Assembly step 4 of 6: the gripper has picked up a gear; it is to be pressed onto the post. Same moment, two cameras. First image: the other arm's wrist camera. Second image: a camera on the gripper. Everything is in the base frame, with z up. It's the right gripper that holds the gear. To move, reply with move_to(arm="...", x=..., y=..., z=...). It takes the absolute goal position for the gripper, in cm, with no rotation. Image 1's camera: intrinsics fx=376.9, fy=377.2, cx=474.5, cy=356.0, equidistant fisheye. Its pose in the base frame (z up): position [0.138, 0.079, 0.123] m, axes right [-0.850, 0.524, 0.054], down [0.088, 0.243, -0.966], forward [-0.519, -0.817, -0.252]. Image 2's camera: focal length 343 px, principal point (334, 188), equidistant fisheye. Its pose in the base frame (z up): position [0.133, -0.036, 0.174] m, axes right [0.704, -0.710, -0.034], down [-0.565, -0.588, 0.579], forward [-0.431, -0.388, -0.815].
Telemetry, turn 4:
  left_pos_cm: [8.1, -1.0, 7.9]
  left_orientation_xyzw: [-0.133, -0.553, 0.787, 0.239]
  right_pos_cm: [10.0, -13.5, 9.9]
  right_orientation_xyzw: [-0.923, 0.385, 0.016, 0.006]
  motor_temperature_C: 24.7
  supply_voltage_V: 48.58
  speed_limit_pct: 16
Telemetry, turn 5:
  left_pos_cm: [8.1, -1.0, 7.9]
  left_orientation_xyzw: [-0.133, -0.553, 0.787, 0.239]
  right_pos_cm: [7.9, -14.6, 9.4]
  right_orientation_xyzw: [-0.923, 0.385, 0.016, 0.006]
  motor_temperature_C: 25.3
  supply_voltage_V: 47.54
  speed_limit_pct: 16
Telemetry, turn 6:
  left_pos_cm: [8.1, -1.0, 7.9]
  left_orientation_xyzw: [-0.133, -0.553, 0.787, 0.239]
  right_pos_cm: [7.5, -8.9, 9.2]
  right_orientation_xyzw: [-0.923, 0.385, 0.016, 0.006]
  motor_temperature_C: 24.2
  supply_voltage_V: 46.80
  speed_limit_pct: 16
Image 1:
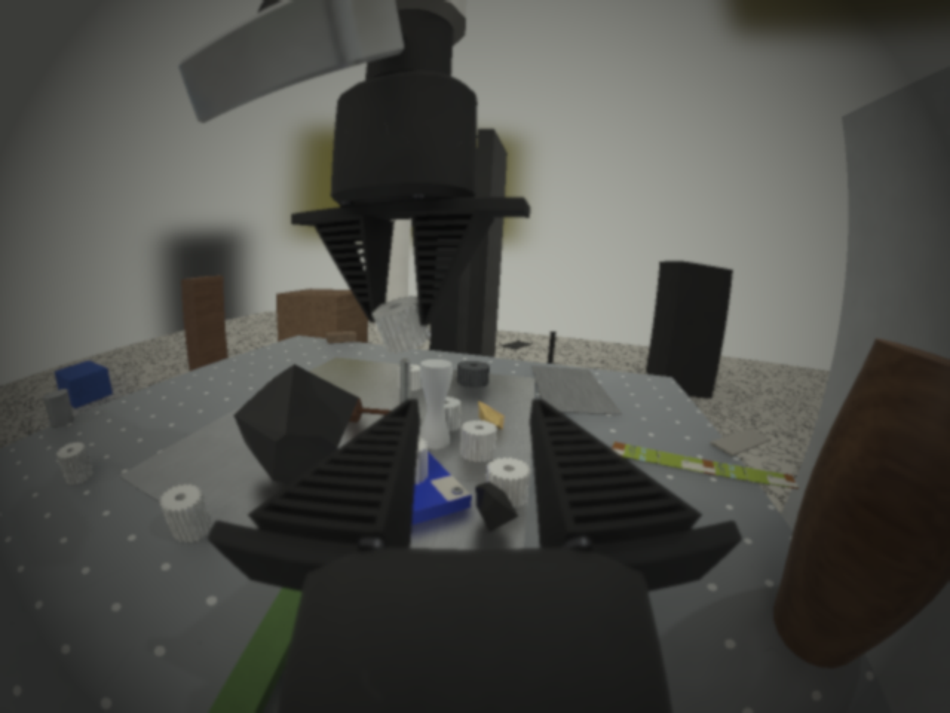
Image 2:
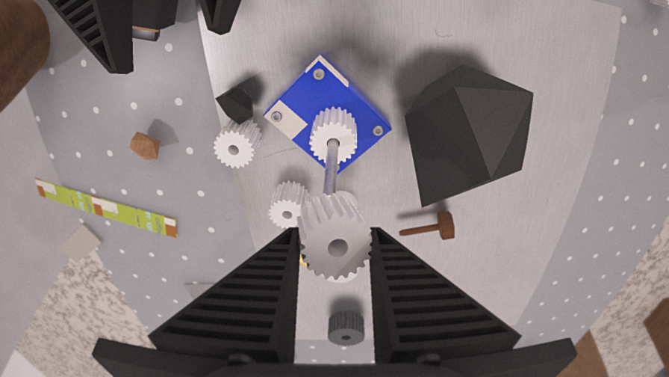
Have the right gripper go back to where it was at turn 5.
move_to(arm="right", x=7.9, y=-14.6, z=9.4)
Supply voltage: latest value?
46.80 V
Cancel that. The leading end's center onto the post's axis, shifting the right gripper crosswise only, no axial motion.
move_to(arm="right", x=7.7, y=-8.7, z=9.2)
